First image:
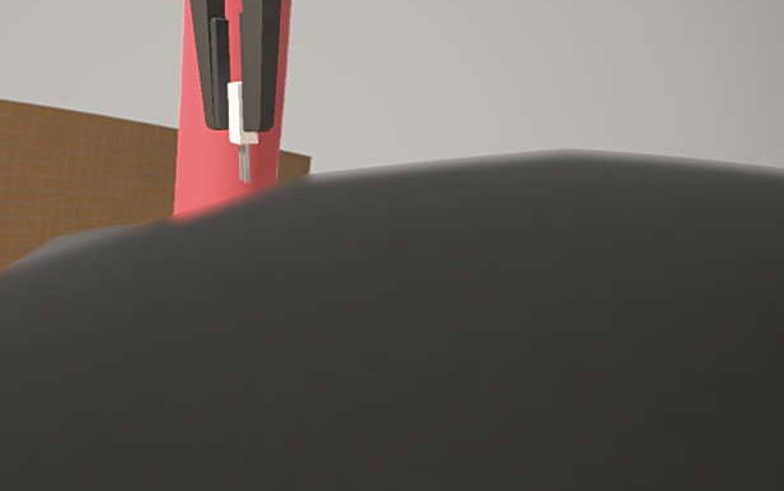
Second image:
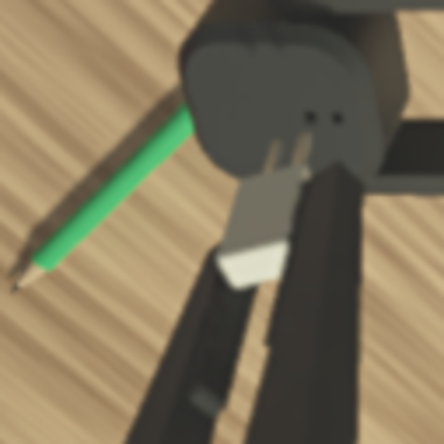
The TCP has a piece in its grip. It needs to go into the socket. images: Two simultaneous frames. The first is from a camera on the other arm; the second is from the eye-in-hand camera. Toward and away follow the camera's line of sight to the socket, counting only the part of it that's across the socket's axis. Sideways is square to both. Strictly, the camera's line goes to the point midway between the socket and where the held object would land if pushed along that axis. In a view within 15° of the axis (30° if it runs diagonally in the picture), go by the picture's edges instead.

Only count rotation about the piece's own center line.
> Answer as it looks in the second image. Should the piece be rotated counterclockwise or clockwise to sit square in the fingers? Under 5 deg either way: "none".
Counterclockwise

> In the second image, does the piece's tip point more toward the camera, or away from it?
Away

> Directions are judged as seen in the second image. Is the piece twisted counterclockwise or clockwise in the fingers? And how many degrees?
Clockwise, 21 deg

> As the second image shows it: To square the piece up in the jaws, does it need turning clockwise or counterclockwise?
Counterclockwise
